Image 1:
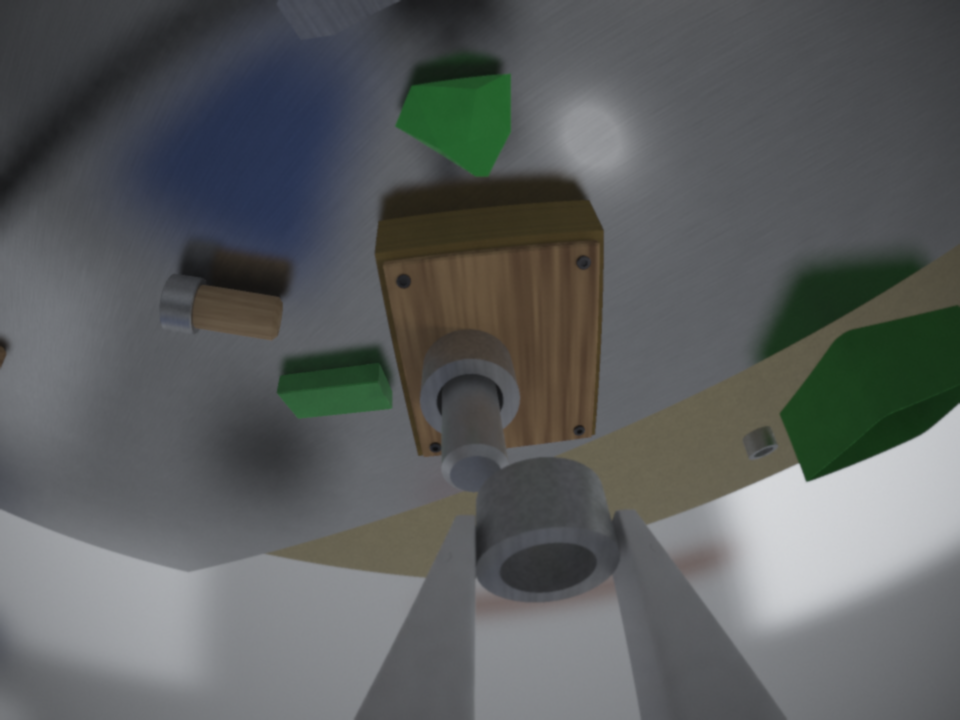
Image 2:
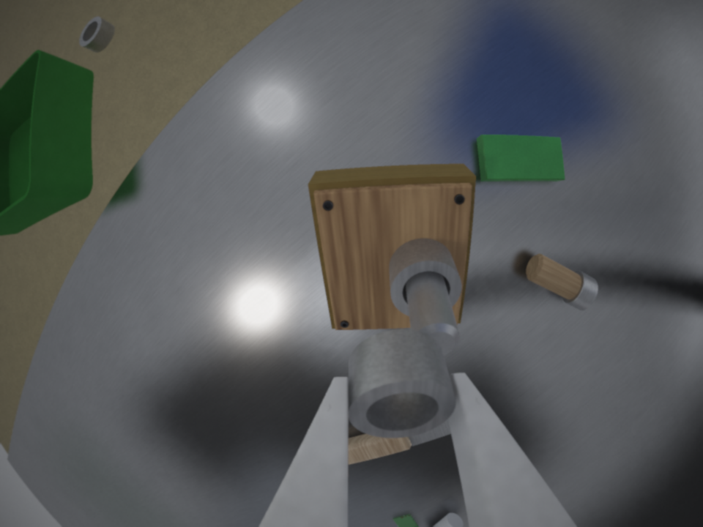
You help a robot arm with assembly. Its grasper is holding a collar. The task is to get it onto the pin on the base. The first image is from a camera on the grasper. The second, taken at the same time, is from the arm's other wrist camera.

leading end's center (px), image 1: (540, 501)
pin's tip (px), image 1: (475, 474)
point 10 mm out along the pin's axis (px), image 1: (478, 505)
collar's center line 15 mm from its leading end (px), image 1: (546, 554)
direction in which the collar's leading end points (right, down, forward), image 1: [0.00, -0.52, 0.85]
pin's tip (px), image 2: (436, 345)
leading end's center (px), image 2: (396, 362)
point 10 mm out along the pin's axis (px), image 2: (440, 367)
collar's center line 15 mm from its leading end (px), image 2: (401, 402)
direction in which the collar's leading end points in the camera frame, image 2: [0.00, -0.52, 0.85]
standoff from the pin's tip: 8.9 mm
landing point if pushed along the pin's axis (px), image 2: (395, 342)
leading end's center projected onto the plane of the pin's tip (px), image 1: (534, 474)

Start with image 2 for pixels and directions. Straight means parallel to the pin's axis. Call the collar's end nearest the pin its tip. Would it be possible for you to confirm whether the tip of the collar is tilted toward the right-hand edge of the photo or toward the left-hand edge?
It is tilted toward the left-hand edge.

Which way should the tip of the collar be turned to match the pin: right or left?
Right

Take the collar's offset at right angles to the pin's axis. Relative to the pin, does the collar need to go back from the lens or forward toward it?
Back from the lens, 4.0 mm.

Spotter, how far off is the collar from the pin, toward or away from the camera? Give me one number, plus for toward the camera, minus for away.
+4.0 mm

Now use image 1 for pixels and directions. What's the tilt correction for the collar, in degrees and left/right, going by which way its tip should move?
4° left

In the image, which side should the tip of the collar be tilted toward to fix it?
Left
